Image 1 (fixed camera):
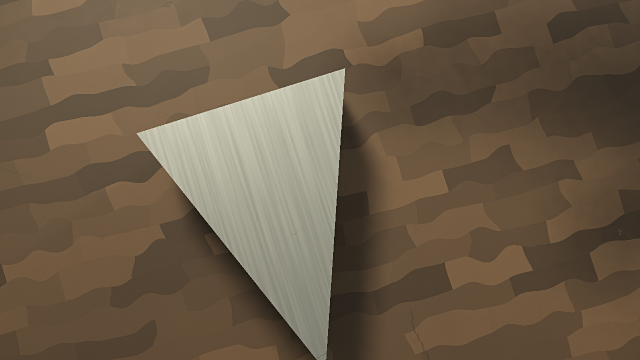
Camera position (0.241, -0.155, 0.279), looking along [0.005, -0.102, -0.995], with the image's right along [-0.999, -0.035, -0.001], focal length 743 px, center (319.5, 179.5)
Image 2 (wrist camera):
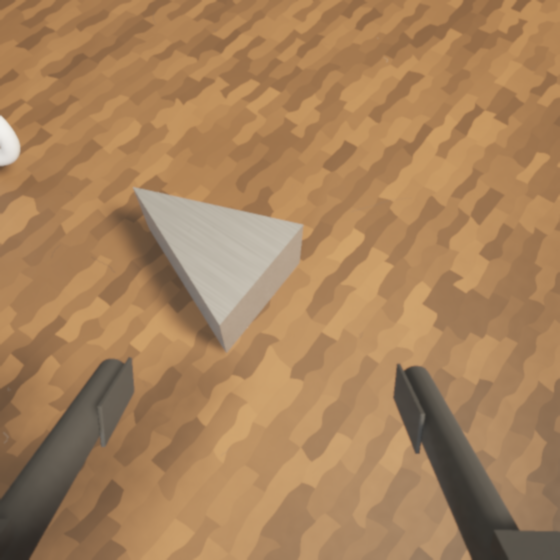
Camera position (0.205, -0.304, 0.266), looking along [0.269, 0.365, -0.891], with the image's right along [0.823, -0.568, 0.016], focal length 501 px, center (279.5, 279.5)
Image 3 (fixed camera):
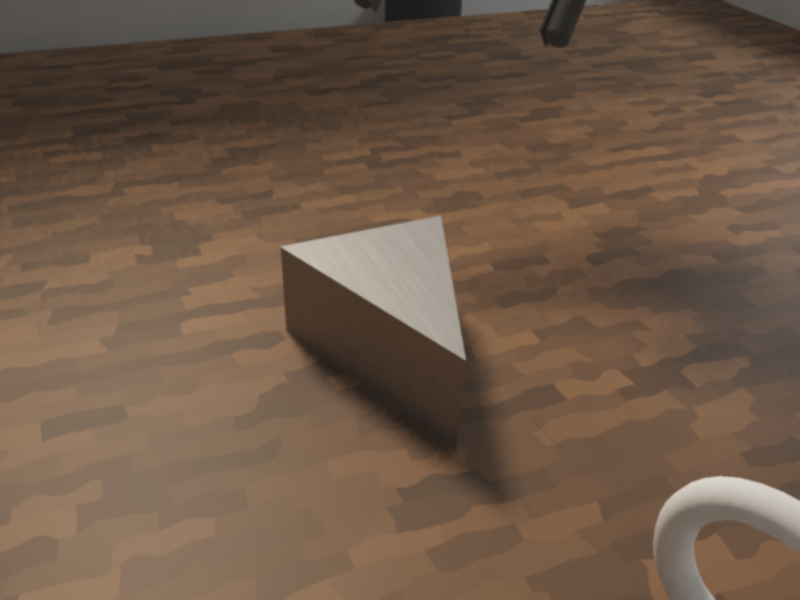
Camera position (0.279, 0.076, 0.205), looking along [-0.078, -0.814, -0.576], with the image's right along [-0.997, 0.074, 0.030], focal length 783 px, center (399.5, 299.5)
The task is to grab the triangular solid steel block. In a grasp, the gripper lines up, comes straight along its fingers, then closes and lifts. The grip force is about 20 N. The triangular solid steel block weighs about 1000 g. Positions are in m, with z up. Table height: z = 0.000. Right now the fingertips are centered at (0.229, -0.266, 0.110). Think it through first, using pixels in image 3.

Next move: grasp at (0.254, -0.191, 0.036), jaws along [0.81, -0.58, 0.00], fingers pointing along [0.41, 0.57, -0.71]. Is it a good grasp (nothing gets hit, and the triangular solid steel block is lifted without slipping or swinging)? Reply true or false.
Open fingertips: (318, 230) and (495, 292)
Their height above the table: 0.036 m
Way in: clear.
The fingers overlap it by 0.015 m from their tips.
They meet a corner or a slope.
That's too steep for friction to hold.
Answer: false
